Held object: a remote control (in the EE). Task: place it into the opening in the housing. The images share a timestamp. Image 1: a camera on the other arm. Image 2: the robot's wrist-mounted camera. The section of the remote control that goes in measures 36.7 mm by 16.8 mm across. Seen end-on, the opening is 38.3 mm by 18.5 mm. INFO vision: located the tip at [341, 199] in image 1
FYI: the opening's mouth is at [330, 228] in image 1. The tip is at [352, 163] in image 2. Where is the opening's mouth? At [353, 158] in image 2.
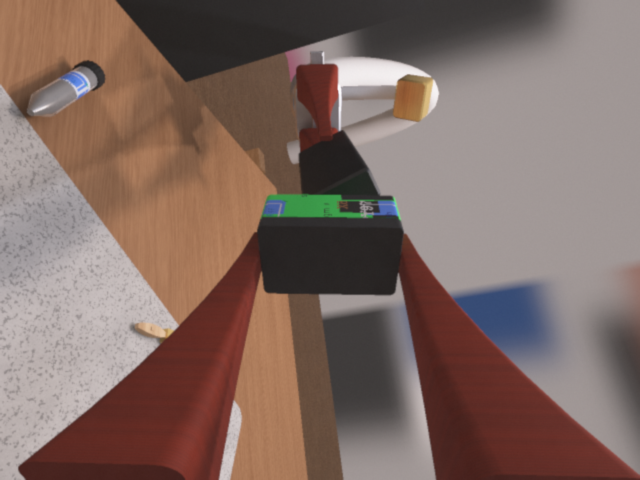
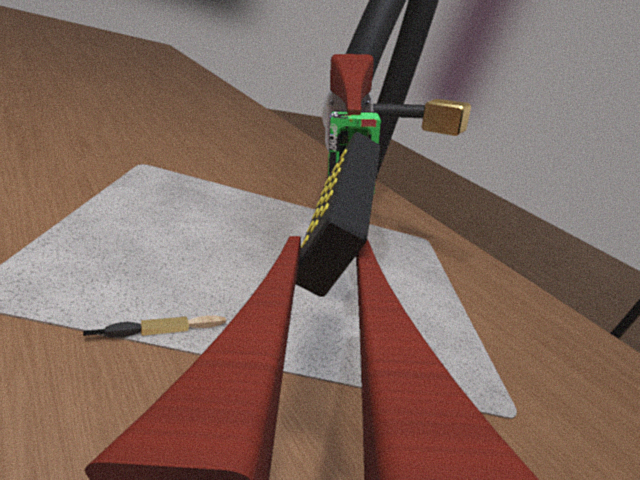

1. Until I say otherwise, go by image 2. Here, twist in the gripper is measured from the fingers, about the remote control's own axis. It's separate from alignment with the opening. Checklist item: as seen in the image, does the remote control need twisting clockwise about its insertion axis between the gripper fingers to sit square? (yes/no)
No

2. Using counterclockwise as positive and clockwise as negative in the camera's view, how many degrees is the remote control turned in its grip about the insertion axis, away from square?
-26°

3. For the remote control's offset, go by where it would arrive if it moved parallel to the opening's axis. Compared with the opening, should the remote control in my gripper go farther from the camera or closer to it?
It should go farther from the camera.

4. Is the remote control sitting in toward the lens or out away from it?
in

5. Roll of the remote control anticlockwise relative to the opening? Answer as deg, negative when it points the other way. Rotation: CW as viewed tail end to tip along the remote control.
-27

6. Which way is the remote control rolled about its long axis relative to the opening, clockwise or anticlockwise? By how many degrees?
27° clockwise

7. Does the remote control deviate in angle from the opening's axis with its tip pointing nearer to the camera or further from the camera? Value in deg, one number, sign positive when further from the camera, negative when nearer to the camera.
-5

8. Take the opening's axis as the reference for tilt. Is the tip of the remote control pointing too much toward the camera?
Yes
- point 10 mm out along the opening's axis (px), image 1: [330, 216]
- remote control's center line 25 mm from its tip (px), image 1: [336, 182]
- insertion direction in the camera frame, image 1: [-0.03, 0.56, -0.82]
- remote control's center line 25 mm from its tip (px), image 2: [347, 182]
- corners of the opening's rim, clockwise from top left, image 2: [340, 128], [369, 129], [365, 186], [337, 186]
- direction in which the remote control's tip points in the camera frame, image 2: [0.18, -0.55, 0.81]
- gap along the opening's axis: 28.8 mm
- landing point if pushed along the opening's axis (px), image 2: [351, 150]
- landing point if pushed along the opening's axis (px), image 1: [343, 231]

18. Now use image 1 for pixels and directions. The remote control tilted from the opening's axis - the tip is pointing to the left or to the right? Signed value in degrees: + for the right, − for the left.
6
